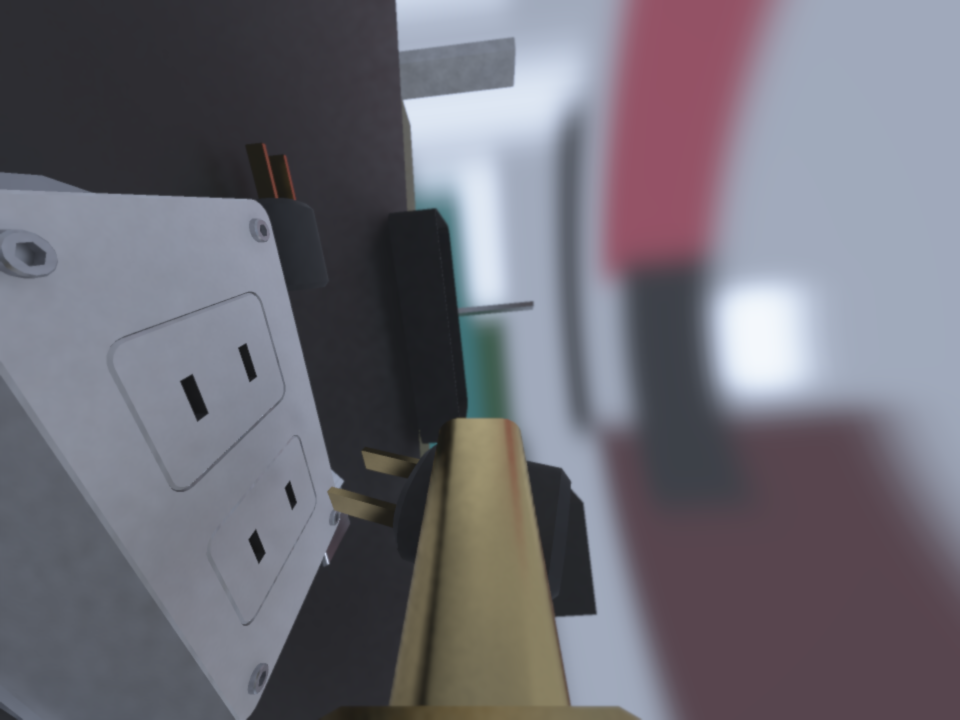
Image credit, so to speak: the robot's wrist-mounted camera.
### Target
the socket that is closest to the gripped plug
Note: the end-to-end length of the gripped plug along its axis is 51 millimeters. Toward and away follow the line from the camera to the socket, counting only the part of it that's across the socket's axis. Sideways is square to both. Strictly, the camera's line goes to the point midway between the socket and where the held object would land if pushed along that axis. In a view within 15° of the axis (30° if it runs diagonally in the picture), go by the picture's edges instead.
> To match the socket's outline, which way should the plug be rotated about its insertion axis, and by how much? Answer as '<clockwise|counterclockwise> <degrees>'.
clockwise 5
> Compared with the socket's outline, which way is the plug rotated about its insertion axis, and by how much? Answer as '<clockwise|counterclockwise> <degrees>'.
counterclockwise 5
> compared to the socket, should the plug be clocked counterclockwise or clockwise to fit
clockwise
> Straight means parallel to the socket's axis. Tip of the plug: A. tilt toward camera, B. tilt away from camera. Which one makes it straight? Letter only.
A
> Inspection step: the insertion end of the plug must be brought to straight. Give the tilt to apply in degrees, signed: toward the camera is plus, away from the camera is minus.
12°
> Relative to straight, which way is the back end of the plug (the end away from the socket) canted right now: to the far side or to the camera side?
Camera side
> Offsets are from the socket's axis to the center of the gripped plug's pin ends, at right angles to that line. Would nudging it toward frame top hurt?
Yes
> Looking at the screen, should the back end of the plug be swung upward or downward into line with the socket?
upward
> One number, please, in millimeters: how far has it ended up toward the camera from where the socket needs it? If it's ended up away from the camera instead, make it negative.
-6.3 mm
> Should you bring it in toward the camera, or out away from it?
In toward the camera
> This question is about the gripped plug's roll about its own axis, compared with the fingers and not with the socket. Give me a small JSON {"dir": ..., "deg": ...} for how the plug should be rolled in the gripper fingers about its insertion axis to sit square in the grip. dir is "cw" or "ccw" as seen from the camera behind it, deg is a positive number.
{"dir": "cw", "deg": 5}
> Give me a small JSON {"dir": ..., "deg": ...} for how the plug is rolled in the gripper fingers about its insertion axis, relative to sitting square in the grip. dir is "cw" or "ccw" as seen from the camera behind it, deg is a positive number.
{"dir": "ccw", "deg": 5}
